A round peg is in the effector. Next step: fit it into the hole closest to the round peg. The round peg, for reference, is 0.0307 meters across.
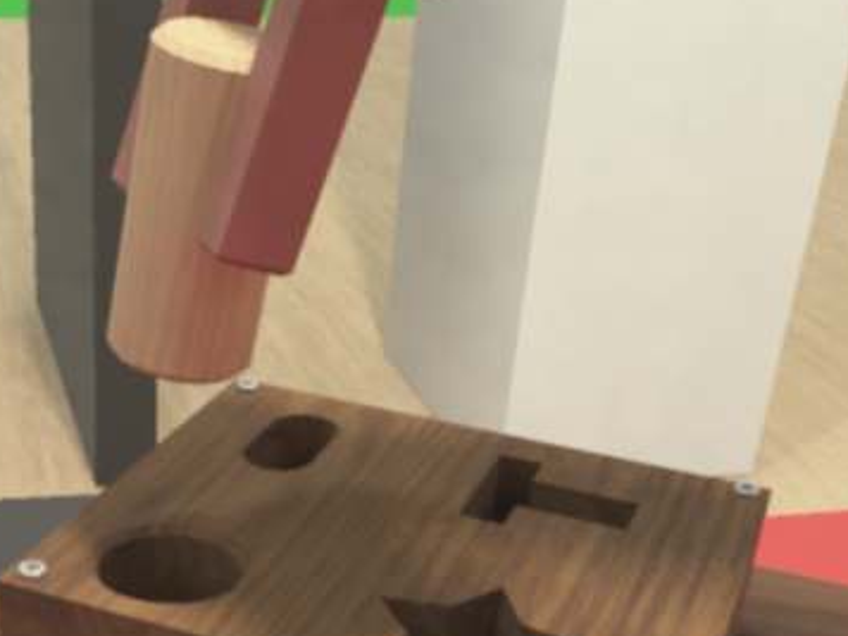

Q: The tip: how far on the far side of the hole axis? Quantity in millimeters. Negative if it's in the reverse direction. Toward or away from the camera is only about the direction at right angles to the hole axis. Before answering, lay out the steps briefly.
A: Tip at [178, 355], hole at [170, 561]
Gap along the axis ≈ 37.7 mm
Pushed straight in, it lands at [174, 515]
Its miss has a component of 46.8 px further from the camera
Scale that way ≈ 2.19 px/mm
Offset = 46.8 / 2.19 = 21.4 mm
Answer: +21.4
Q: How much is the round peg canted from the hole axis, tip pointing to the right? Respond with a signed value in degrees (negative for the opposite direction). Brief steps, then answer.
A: Tip at [178, 355]
50 mm back along its center line: [220, 117]
If it were straight, that would be at [183, 110]
The difference has a component of 36.5 px to the right
At about 5.2 px/mm, that's 36.5 / 5.2 = 7.0 mm
Its top leans asin(7.0 / 50) = 8° that way, so its tip points to the left
Answer: -8
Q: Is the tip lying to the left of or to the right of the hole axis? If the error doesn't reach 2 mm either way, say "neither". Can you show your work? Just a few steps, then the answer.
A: Tip at [178, 355], hole at [170, 561]
Gap along the axis ≈ 37.7 mm
Pushed straight in, it lands at [174, 515]
Its miss has a component of 4.0 px to the right
Scale that way ≈ 4.61 px/mm
Offset = 4.0 / 4.61 = 0.9 mm
Answer: neither
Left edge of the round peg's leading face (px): [115, 345]
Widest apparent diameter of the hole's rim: 146 px
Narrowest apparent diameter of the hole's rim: 71 px
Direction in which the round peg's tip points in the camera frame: [-0.18, 0.82, 0.55]
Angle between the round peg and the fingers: 13°
